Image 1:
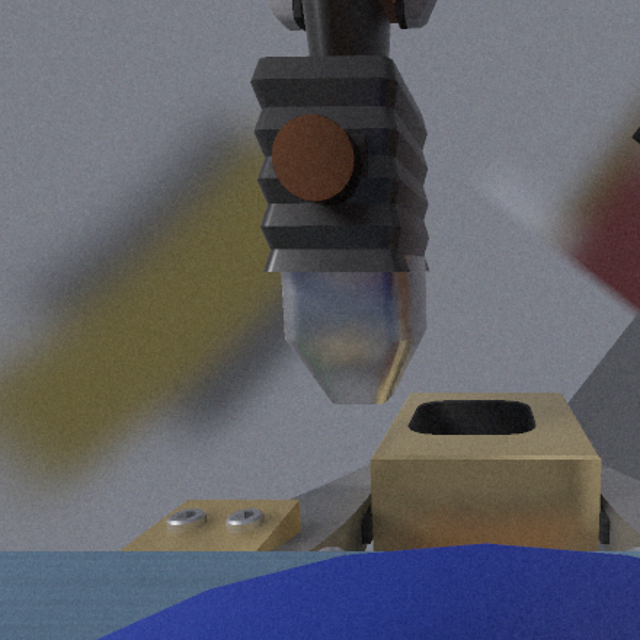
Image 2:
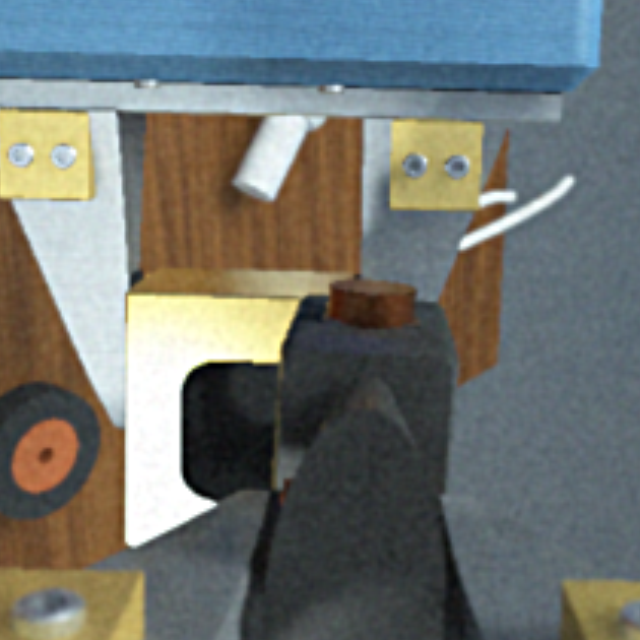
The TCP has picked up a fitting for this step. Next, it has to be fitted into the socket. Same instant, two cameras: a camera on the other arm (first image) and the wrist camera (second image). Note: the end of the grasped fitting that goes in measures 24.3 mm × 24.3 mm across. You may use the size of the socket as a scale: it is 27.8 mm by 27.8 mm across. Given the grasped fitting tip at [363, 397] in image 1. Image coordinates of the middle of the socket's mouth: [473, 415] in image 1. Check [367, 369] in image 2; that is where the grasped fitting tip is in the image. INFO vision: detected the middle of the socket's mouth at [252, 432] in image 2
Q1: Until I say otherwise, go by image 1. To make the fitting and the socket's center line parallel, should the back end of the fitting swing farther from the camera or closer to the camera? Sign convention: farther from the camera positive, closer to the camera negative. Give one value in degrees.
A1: 0

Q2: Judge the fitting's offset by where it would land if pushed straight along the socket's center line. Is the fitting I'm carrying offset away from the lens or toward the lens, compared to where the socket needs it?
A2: It's offset toward the lens.

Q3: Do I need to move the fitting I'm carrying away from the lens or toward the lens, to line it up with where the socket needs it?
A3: I need to move it away from the lens.
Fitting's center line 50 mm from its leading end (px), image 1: [354, 143]
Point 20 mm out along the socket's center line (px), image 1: [472, 332]
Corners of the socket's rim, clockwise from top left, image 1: [422, 400], [526, 400], [537, 434], [405, 434]
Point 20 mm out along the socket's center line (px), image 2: [238, 466]
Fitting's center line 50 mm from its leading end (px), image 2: [362, 456]
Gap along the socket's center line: 8.3 mm
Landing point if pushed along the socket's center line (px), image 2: [368, 359]
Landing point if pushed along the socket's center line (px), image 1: [365, 435]

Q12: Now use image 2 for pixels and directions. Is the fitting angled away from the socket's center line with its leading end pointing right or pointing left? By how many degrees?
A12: 0 degrees
